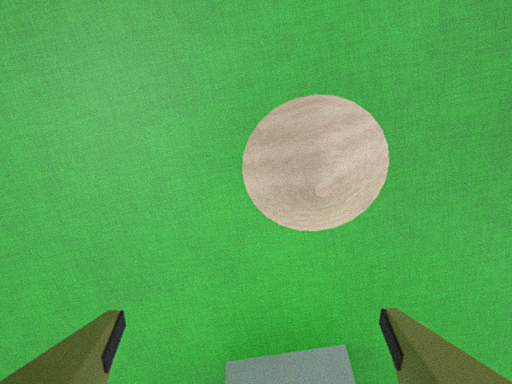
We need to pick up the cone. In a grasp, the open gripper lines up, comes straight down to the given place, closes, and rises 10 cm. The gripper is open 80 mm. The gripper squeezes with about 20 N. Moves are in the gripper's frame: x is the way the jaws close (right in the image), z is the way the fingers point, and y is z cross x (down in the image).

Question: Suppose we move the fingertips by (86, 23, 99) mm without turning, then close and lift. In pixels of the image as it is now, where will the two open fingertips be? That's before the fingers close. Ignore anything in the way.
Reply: (336, 222) and (480, 221)

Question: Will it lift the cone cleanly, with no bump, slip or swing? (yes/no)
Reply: no

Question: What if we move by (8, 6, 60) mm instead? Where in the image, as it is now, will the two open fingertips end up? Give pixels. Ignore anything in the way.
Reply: (180, 234) and (359, 233)
